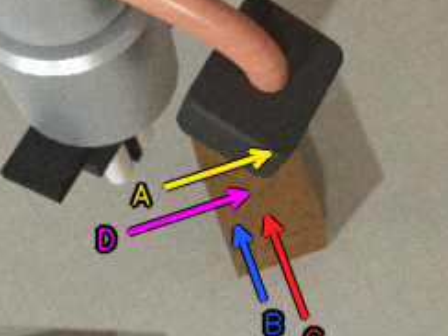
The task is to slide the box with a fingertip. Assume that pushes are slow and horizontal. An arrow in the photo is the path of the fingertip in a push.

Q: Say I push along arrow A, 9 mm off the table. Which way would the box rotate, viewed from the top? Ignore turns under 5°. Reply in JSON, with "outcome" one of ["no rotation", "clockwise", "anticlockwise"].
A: {"outcome": "clockwise"}
